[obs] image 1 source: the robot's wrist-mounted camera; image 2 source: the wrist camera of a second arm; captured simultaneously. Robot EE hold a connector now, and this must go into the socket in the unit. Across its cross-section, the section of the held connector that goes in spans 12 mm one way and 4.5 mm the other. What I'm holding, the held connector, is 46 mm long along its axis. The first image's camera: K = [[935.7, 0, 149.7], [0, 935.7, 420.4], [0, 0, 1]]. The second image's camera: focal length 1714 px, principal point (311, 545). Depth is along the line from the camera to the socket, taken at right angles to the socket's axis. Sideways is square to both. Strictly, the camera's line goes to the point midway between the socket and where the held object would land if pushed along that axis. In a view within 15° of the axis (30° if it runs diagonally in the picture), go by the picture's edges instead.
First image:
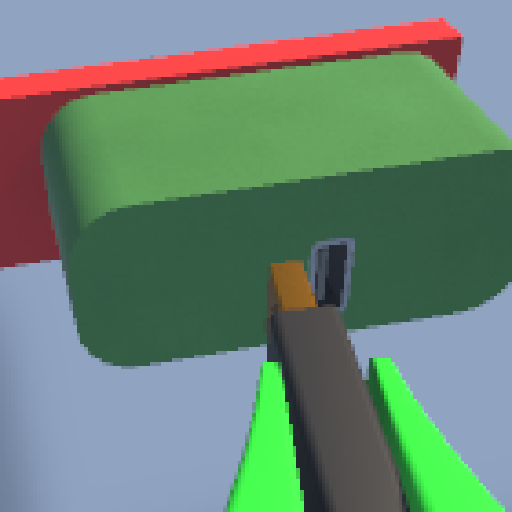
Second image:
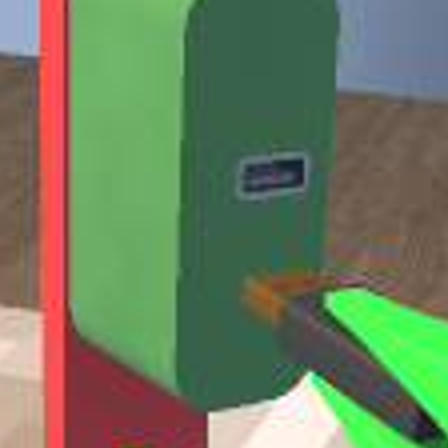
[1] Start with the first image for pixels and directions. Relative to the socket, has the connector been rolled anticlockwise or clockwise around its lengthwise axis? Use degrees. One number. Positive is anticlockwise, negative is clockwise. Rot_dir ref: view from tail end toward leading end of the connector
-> 0
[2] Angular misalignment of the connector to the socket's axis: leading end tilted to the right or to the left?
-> right
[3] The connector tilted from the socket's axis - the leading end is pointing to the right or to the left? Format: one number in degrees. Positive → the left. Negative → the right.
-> -6
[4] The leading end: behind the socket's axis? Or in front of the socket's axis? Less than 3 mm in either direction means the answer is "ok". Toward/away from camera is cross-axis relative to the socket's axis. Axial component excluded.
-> in front
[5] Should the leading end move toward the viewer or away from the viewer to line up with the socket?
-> away
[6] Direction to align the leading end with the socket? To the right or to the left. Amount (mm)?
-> right, 7 mm
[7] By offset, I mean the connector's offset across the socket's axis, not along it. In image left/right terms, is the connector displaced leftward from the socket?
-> Yes
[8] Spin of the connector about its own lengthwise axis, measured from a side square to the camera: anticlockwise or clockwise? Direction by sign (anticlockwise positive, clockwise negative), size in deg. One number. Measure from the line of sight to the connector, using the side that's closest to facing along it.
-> -16
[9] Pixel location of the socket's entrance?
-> (329, 278)
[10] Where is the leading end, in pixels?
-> (282, 296)
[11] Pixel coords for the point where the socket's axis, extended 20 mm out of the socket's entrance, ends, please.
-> (375, 358)
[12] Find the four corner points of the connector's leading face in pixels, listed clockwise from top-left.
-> (268, 262), (301, 259), (296, 328), (265, 331)
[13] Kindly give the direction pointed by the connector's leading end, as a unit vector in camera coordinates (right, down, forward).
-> [-0.09, -0.71, 0.70]
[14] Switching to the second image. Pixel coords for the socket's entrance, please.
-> (273, 175)
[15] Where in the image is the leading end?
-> (272, 284)
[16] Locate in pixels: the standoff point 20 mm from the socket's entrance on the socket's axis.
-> (346, 206)
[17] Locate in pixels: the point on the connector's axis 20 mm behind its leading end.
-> (349, 335)
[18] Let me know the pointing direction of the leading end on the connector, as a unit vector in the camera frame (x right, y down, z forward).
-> [-0.60, -0.49, 0.64]
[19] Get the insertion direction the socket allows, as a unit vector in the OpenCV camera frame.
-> [-0.59, -0.40, 0.70]
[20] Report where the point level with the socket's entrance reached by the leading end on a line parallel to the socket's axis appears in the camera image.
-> (220, 257)
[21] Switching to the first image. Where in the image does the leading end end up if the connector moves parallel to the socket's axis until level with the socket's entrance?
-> (252, 237)
